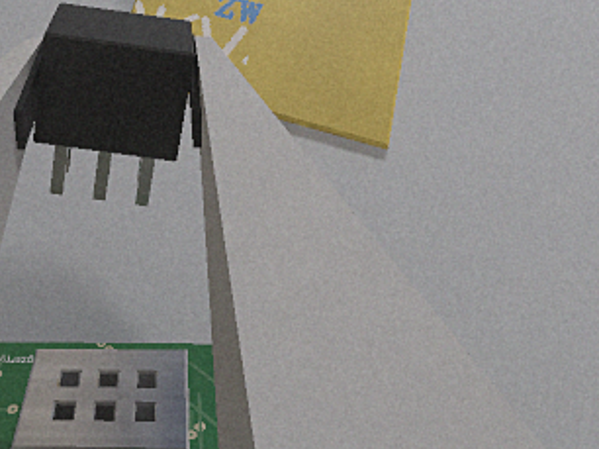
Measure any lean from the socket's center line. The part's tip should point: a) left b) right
b
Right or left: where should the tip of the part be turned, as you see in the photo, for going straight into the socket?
right
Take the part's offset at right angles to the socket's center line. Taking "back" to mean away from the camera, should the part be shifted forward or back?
forward
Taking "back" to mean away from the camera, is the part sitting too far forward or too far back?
too far back
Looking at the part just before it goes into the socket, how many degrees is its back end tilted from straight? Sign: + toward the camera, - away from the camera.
+2°
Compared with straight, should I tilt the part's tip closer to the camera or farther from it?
Closer to the camera.
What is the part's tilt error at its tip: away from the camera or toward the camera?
The tip is off by 2° away from the camera.
